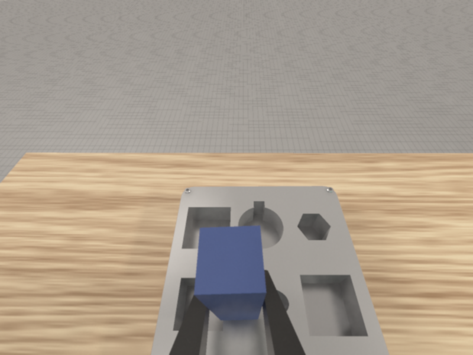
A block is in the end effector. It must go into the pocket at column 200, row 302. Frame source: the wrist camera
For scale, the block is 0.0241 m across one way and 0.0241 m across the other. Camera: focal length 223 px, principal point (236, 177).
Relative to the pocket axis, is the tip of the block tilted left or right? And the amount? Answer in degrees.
right, 1 deg

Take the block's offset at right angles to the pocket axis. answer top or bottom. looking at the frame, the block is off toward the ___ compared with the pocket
top

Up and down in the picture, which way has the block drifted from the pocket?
Up

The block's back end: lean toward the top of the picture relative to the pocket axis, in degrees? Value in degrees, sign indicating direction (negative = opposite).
-1

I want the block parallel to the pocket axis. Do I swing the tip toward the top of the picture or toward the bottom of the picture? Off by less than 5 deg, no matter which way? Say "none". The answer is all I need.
none

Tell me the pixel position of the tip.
(238, 299)

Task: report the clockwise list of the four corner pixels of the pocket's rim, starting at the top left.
(181, 277), (224, 277), (222, 331), (172, 330)

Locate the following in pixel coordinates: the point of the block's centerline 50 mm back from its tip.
(235, 281)

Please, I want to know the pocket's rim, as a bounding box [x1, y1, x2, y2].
[172, 277, 224, 331]

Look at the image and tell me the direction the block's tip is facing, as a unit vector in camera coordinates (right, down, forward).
[0.05, 0.61, 0.79]

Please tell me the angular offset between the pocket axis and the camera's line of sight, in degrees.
13 deg

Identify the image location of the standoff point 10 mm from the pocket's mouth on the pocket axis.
(198, 299)

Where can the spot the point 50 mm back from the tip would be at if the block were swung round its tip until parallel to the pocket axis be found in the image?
(237, 279)

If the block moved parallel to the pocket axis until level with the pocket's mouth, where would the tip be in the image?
(238, 299)

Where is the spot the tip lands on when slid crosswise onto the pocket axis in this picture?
(200, 302)
